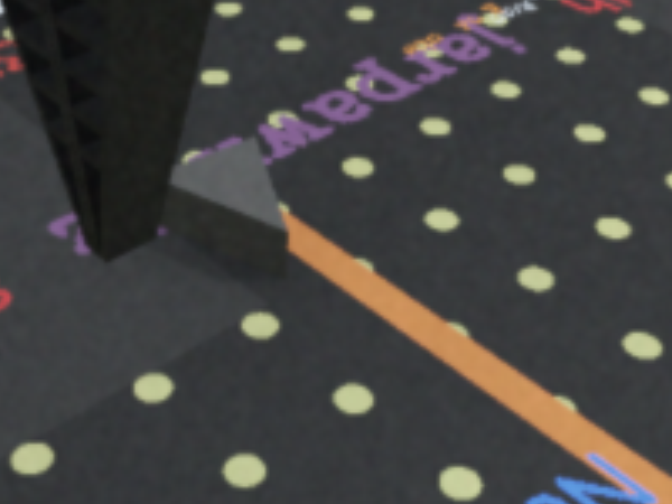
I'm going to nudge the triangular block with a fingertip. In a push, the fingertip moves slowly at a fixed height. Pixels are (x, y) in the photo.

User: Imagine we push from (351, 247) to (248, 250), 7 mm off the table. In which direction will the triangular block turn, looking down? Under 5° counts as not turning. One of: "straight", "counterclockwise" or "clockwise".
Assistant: clockwise
